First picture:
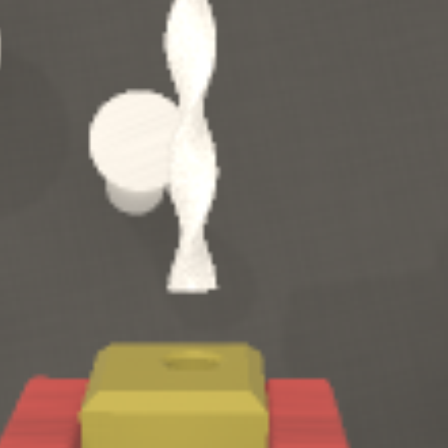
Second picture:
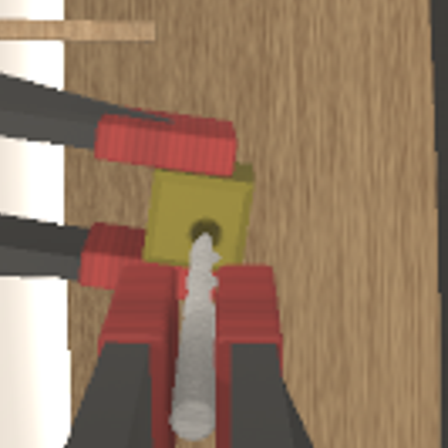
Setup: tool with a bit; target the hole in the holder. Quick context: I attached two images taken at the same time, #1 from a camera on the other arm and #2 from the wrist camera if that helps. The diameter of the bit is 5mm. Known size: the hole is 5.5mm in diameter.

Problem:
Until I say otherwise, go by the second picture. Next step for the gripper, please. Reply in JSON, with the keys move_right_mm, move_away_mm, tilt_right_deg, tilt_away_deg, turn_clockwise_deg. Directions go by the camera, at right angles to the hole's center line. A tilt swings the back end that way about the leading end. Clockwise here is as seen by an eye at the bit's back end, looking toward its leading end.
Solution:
{"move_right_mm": -0.1, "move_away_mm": 0.0, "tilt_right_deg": 0, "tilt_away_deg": 0, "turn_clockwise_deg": 0}
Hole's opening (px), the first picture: (192, 360)
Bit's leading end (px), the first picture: (192, 288)
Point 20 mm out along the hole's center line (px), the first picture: (191, 166)
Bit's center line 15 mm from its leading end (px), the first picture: (191, 139)
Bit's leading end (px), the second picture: (205, 247)
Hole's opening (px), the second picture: (206, 235)
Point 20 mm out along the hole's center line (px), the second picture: (203, 269)
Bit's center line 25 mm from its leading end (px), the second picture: (202, 295)
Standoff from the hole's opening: 8 mm
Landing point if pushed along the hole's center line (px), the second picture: (206, 235)
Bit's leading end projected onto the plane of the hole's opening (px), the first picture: (192, 360)
